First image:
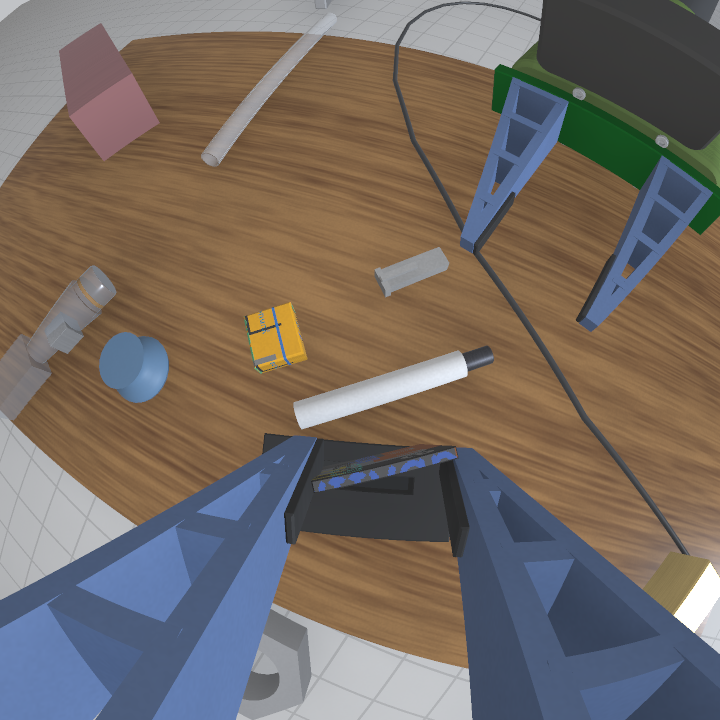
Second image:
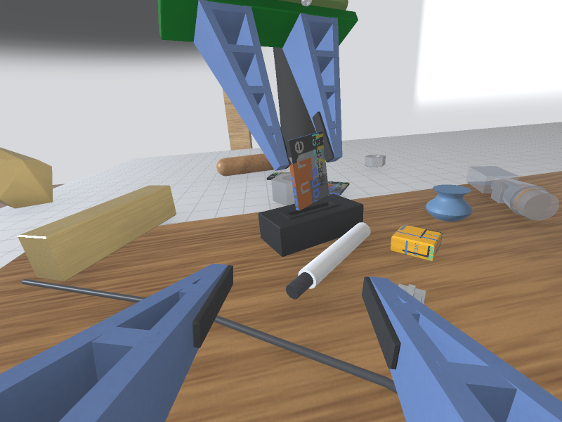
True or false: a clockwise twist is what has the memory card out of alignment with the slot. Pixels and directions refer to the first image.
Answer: False
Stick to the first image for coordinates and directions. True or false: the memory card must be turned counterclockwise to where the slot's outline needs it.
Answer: False
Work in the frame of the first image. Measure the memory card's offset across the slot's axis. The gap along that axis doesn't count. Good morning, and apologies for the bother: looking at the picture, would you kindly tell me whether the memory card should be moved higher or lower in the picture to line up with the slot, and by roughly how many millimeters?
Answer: Lower, by 6 mm
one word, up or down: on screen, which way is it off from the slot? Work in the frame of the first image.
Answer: up
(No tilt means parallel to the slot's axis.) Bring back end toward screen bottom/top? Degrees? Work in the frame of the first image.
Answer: Toward screen top, 3°
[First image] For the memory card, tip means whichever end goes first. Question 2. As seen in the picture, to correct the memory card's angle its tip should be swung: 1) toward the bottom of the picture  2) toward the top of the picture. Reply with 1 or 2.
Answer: 1
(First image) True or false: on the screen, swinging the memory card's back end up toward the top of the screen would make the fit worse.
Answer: False
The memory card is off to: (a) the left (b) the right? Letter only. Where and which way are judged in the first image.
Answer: b
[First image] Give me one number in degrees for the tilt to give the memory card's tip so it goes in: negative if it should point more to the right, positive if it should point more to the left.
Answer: -4°
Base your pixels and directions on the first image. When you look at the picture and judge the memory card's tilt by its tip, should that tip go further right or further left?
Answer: The tip should go further right.
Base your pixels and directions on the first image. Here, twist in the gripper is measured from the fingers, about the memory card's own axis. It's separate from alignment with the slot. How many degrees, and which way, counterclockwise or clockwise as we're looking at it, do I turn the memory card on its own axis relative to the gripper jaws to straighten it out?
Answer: 18 degrees clockwise
